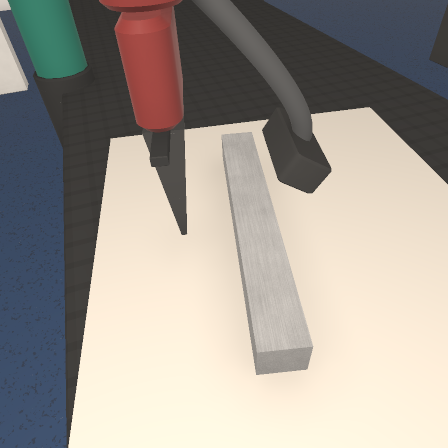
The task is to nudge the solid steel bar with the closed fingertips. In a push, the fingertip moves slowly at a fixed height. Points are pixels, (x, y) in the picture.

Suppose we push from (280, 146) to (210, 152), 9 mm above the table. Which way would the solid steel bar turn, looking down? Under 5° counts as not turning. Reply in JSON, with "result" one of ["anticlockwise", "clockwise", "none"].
{"result": "anticlockwise"}
